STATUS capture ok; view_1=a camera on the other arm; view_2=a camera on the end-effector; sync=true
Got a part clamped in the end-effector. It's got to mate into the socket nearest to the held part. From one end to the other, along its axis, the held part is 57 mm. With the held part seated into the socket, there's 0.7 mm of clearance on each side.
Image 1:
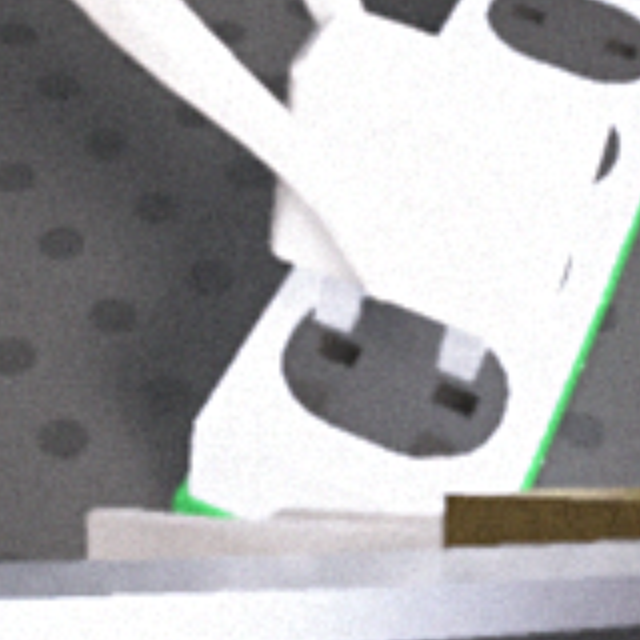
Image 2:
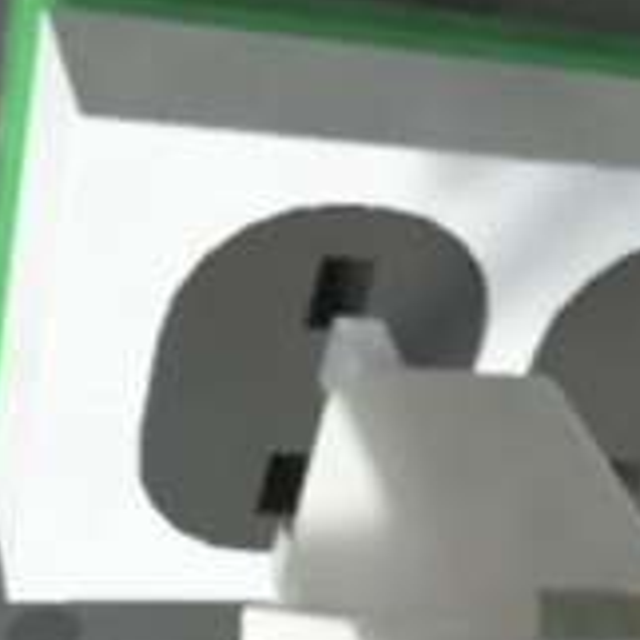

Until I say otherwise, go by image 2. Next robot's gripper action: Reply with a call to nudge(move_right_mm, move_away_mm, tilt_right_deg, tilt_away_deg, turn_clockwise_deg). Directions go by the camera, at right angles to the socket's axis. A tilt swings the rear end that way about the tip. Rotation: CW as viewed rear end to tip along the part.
nudge(1.6, 1.9, 0, 1, 0)
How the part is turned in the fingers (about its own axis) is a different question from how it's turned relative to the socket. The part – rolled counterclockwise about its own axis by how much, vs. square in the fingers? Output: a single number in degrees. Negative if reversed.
0
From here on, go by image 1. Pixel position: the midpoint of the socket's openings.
x=396, y=374
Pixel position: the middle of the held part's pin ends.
x=396, y=344
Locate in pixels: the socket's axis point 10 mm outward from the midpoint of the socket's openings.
x=406, y=336
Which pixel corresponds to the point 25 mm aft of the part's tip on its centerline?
x=420, y=238
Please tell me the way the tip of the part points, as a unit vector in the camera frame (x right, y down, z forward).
[0.00, 0.60, 0.80]
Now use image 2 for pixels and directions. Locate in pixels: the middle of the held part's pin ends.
x=319, y=451
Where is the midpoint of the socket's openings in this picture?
x=313, y=393
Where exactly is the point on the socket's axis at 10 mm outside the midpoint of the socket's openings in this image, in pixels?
x=341, y=459
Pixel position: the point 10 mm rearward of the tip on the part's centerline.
x=350, y=522
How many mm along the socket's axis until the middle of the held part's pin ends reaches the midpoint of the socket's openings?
10.0 mm
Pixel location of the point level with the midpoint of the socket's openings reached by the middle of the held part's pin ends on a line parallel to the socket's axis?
x=291, y=386
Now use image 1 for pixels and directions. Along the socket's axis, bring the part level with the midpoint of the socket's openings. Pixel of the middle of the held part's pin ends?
x=387, y=381
